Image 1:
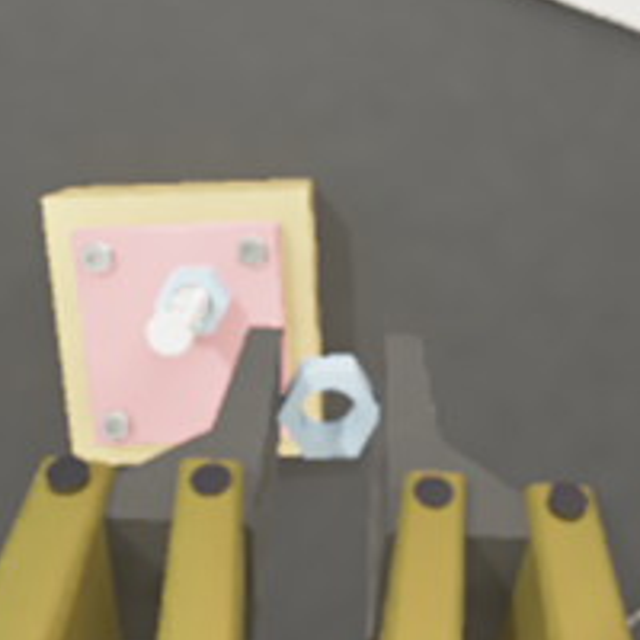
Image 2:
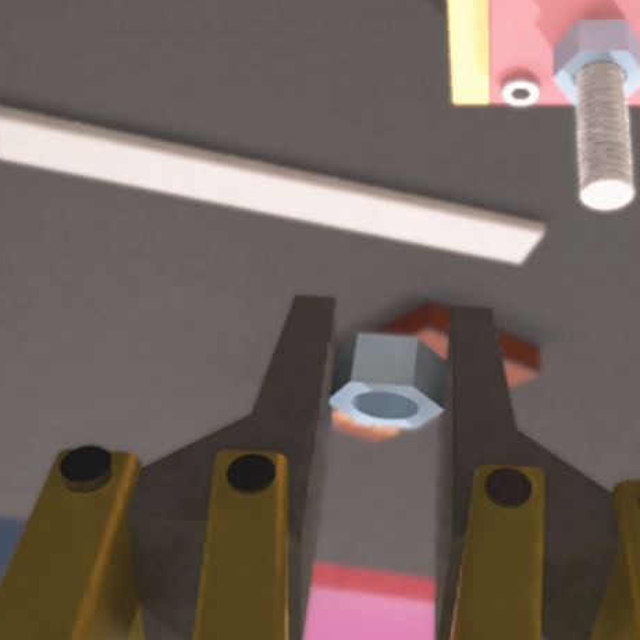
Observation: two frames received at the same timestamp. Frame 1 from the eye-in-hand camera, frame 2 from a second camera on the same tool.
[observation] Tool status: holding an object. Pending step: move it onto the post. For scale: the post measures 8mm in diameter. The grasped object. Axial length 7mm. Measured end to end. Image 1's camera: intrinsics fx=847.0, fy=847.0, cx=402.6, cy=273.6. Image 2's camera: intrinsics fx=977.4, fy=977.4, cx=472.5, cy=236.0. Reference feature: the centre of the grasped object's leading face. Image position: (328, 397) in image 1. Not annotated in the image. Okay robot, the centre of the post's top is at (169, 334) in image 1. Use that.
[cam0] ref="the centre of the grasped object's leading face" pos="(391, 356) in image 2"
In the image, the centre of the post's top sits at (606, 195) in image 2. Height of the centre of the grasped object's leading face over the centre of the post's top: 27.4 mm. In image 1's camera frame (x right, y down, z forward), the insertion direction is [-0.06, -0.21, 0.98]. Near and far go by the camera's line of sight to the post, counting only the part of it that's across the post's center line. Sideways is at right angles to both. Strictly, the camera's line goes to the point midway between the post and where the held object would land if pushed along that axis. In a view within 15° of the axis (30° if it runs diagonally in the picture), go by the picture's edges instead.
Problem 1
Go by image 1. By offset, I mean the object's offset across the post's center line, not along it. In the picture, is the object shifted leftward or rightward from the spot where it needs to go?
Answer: It's shifted rightward.

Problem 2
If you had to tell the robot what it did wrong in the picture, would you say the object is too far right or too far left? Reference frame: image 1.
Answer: I'd say it's too far right.

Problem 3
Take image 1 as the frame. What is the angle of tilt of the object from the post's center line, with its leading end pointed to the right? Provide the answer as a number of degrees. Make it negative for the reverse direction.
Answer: -4

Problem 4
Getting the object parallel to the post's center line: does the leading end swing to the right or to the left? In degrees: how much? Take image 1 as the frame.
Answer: Right, 4 deg

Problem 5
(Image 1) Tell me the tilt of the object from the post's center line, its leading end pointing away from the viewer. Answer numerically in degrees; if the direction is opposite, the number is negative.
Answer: 0

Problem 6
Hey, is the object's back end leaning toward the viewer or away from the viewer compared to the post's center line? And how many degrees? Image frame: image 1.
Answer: 0 deg

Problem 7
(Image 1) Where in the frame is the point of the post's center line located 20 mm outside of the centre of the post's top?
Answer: (142, 371)

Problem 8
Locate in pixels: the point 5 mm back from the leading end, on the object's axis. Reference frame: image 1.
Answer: (329, 410)

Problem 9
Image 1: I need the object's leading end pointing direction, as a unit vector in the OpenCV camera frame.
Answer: [-0.11, -0.24, 0.96]

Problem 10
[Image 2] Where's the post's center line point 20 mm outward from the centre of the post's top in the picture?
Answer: (614, 318)

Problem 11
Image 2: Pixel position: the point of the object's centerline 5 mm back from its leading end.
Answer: (386, 392)

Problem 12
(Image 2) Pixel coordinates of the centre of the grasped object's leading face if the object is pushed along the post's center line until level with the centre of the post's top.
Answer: (404, 181)

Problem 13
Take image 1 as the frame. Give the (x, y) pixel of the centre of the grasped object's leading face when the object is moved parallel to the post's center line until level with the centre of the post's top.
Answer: (332, 343)

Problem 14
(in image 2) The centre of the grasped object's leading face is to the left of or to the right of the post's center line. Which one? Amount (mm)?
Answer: Left, 29.1 mm

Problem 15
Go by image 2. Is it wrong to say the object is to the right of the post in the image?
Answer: Yes
